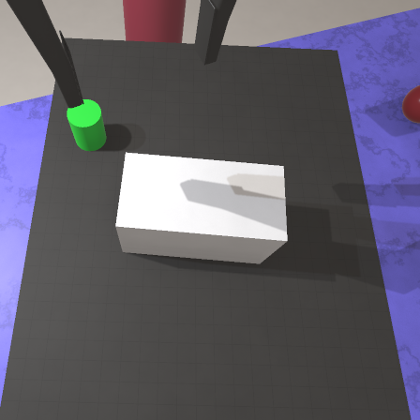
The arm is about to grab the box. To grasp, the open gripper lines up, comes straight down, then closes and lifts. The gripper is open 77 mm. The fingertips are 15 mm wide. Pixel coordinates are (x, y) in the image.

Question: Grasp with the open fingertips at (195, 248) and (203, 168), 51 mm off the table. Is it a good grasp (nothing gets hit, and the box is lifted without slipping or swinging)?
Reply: Yes
